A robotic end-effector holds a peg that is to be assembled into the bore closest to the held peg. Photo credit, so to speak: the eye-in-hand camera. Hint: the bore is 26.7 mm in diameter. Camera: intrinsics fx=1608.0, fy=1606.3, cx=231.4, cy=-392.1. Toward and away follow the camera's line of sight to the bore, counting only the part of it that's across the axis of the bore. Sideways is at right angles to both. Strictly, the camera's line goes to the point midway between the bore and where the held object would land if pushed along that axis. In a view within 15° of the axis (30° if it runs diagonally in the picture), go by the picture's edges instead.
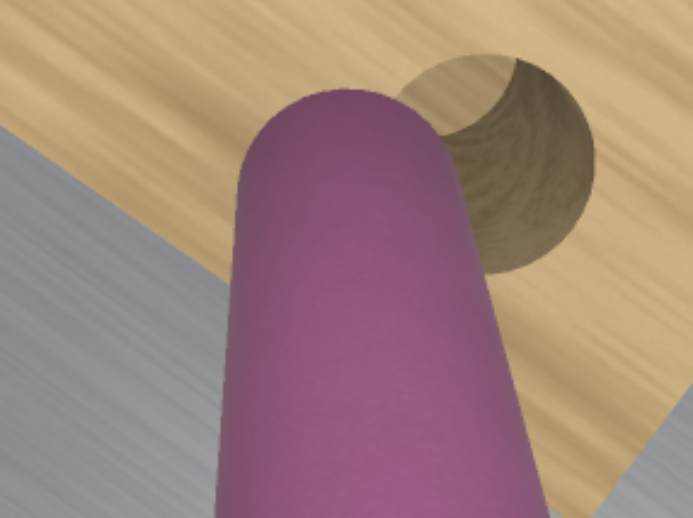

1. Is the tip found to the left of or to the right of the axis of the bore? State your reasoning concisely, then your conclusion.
Tip at (348, 198), bore at (483, 165)
Gap along the axis ≈ 2.0 mm
Pushed straight in, it lands at (346, 191)
Its miss has a component of 137.3 px to the left
Scale that way ≈ 8.52 px/mm
Offset = 137.3 / 8.52 = 16.1 mm
So: Left
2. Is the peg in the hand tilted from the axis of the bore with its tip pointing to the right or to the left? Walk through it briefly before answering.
Tip at (348, 198)
50 mm back along its center line: (371, 440)
If it were straight, that would be at (414, 446)
The difference has a component of 37.8 px to the left
At about 11.77 px/mm, that's 37.8 / 11.77 = 3.2 mm
Its back end leans asin(3.2 / 50) = 4° that way, so its tip points to the right
So: Right
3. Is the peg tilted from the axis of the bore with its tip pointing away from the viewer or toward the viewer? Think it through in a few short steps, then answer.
If it were straight, the peg would be seen about 24° from end-on
It's seen about 23° from end-on
Its back end leans 24 - 23 = 1° toward the viewer, so its tip points away from the viewer
So: Away
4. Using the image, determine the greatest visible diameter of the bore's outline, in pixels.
226 px
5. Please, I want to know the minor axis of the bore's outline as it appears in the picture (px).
218 px
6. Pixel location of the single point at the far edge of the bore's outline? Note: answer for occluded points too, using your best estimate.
(521, 267)
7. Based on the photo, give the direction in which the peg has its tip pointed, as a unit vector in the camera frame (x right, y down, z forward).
[0.03, -0.05, 1.00]
